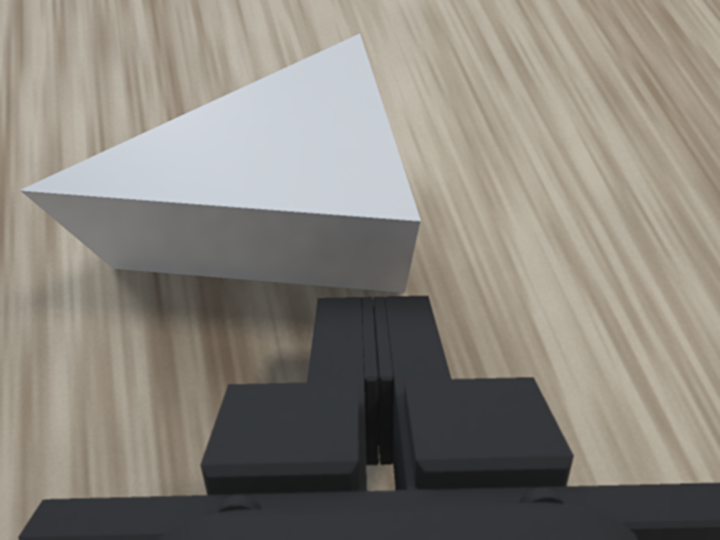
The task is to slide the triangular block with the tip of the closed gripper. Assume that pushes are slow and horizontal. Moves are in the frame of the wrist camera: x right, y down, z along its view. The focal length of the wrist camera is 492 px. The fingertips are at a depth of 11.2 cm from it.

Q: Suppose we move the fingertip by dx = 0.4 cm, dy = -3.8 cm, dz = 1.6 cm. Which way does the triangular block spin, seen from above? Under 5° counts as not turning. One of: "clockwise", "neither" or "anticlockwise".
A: anticlockwise

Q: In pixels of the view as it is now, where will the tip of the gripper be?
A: [388, 181]

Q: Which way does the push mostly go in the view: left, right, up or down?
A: up

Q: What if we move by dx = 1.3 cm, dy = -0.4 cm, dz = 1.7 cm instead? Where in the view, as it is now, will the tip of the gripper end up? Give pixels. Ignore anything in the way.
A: [421, 311]

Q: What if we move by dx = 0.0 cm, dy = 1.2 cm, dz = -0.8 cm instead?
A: [374, 395]

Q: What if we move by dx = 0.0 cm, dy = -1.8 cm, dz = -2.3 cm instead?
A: [376, 251]
